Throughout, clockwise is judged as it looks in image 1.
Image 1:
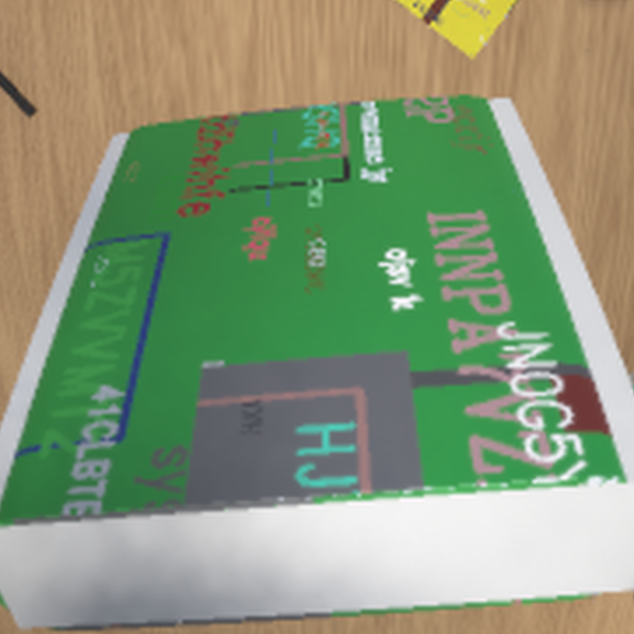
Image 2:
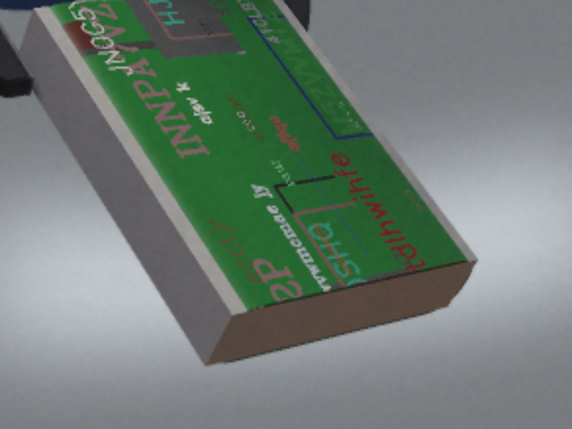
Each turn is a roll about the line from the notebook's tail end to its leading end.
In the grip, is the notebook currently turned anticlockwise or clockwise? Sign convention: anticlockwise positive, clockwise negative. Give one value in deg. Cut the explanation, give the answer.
6
